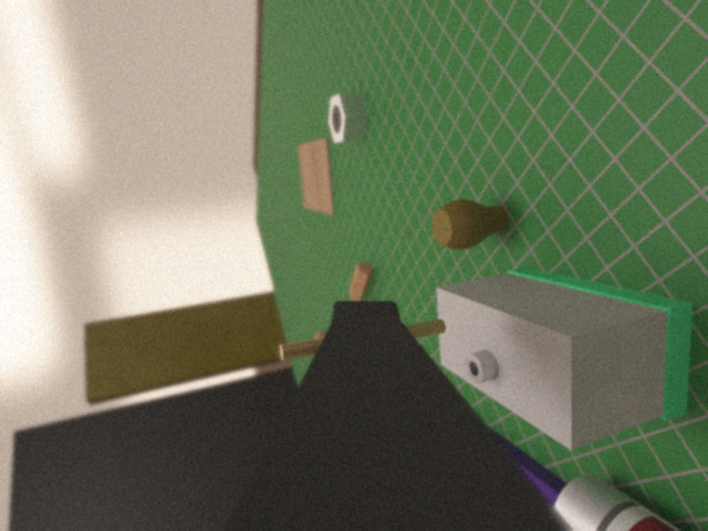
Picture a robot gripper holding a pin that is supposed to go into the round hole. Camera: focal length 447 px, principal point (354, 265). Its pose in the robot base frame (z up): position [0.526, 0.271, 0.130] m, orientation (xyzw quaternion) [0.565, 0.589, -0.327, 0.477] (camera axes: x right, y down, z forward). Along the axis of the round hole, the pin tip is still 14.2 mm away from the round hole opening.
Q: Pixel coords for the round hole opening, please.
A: (473, 368)
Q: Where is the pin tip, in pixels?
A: (441, 326)
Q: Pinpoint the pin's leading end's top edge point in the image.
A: (440, 319)
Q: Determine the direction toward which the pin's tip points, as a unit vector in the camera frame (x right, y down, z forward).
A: [0.93, -0.09, 0.36]
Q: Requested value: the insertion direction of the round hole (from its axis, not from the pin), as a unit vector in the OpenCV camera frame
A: [0.93, -0.15, 0.33]
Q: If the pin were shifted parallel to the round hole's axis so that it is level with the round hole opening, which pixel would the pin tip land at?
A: (481, 317)
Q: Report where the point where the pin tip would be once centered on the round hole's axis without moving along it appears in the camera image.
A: (436, 378)
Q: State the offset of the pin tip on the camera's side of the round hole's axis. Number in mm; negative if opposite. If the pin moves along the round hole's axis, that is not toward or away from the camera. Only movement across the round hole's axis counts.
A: 13.2
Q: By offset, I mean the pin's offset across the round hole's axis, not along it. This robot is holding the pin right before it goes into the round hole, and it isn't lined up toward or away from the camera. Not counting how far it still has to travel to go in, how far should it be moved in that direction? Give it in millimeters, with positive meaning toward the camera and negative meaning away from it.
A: -13.2 mm
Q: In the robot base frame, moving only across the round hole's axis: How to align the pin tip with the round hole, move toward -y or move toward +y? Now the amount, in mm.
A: 5.4 mm -y
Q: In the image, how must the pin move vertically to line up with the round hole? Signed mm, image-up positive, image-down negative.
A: -15.0 mm
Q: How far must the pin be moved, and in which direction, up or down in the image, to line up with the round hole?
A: 15.0 mm down
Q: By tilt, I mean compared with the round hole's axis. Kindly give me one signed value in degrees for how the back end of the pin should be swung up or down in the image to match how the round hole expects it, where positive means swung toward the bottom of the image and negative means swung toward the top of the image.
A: +3°
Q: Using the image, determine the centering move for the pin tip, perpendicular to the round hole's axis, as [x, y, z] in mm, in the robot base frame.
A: [19.2, -5.4, 0.0]
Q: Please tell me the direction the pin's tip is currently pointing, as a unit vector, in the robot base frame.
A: [0.06, -0.01, -1.00]
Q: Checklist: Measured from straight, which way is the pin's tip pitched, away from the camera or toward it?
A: The tip is pitched 2° away from the camera.
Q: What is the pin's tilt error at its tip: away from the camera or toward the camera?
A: The tip is off by 2° away from the camera.
